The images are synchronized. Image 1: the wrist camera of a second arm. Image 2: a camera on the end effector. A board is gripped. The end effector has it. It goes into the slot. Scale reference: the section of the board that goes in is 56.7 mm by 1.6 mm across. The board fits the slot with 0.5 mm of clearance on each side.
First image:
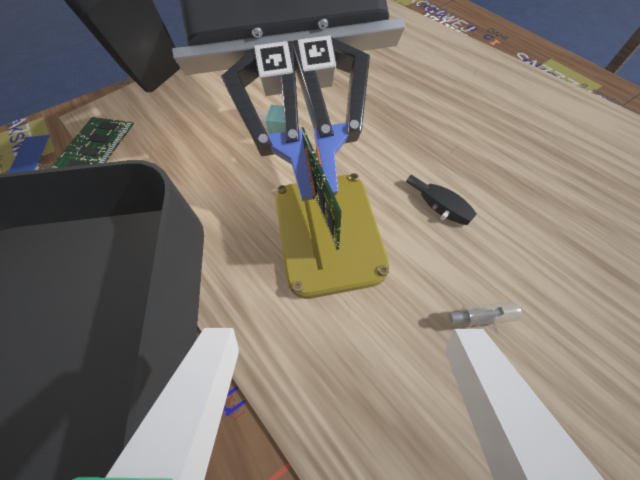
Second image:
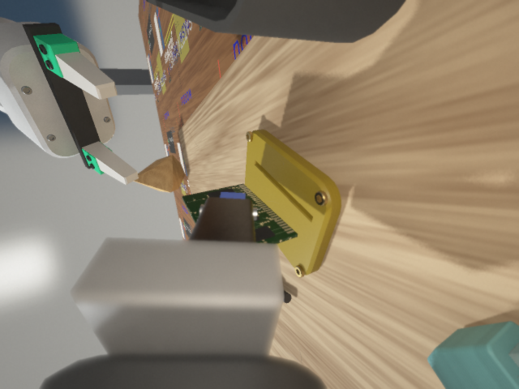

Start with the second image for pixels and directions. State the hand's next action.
Roll the board 8.1° clockwise, as seen from its back end. Move the board 8 mm toward the top of the picture and 1 mm toward the viewer. Then slide it straight in.
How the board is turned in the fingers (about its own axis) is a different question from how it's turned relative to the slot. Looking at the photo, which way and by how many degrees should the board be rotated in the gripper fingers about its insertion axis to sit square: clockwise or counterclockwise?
clockwise, 8.1°
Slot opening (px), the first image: (311,226)
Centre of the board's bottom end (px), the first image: (321,209)
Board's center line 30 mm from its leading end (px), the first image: (319,176)
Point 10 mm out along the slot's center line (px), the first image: (310,217)
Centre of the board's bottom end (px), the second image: (266,205)
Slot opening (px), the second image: (278,186)
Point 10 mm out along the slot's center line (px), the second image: (262,190)
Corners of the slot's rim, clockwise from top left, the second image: (255,160), (312,216), (310,221), (254,164)
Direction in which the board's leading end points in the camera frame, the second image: [0.88, -0.21, 0.43]
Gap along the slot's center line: 10 mm
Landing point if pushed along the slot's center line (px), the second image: (281,201)
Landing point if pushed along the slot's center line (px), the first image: (321,218)
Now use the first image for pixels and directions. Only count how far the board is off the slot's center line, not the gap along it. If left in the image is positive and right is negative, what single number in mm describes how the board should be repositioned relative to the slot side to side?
+7 mm
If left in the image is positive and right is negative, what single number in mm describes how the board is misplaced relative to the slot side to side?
-7 mm
